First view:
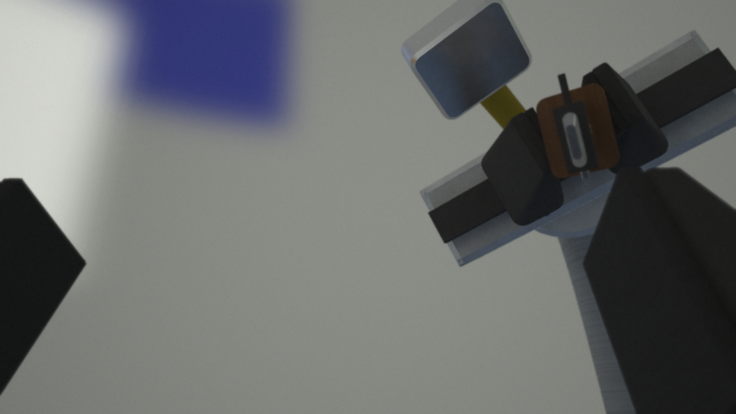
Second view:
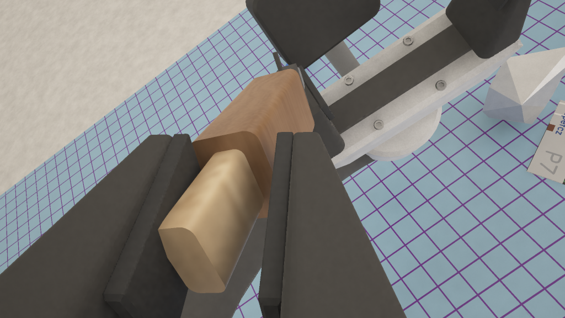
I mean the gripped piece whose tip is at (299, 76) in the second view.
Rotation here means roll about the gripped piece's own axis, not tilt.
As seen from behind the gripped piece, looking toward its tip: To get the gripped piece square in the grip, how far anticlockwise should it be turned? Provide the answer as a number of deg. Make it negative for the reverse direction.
-16.0

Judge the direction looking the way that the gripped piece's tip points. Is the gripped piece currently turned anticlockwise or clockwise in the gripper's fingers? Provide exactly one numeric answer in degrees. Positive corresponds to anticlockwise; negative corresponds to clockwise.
16.0

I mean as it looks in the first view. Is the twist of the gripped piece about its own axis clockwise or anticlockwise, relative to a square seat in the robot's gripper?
Clockwise

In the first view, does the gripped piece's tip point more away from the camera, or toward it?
Toward

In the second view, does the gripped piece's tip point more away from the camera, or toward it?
Away
